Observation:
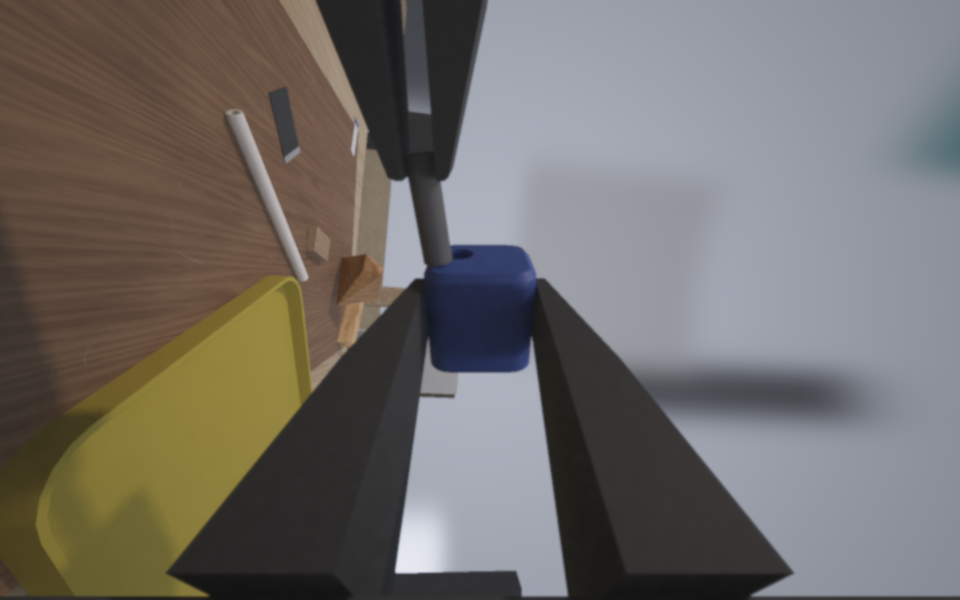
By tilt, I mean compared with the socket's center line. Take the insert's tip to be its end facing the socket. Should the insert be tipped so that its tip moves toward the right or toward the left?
Its tip should move toward the left.
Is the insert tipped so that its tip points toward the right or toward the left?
Its tip points toward the right.
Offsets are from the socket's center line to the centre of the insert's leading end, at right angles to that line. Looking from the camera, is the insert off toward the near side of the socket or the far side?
Near side
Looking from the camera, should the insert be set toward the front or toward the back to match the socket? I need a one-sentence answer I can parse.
It should be set toward the back.
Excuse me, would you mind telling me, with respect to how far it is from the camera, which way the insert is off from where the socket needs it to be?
Too near the camera
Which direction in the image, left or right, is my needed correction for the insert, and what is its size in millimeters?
Right, 5.9 mm
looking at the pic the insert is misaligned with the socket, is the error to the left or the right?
to the left
